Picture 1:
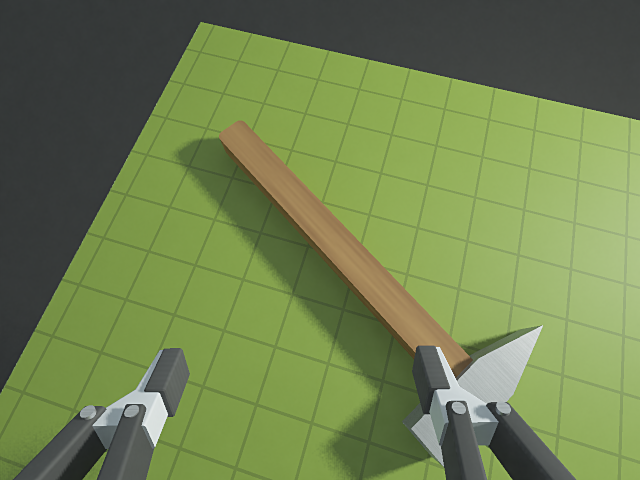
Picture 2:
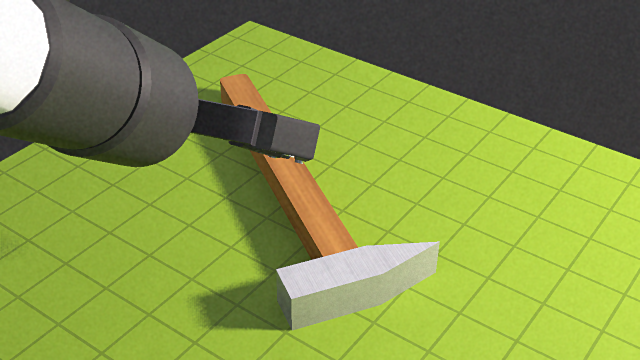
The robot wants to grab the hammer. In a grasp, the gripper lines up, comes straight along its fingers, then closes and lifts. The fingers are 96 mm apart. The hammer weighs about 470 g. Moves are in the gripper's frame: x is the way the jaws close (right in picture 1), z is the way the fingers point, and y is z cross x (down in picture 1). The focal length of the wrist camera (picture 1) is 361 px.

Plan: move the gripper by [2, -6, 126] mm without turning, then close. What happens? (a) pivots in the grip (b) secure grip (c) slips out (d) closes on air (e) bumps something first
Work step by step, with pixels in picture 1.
Open fingertips: [242, 213] and [377, 211]
Their height above the table: 13 mm
Way in: clear.
The fingers overlap it by 18 mm from their tips.
They meet a corner or a slope.
That's too steep for friction to hold.
Answer: c
